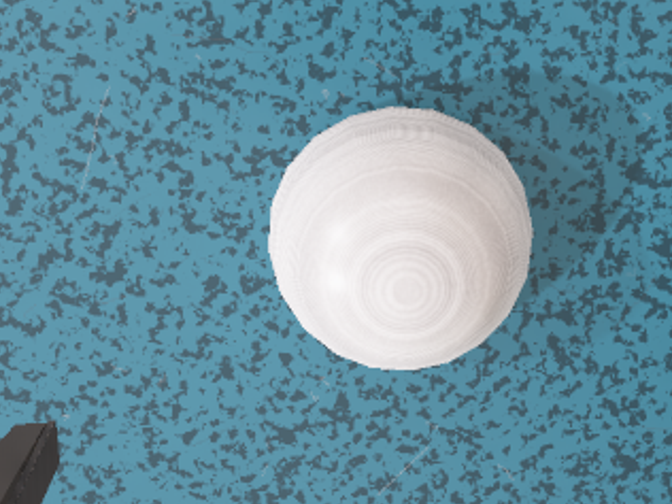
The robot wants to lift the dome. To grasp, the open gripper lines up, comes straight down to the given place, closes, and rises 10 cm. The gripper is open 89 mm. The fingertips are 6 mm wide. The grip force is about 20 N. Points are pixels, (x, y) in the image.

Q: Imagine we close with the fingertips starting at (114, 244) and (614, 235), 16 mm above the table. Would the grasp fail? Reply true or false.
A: true
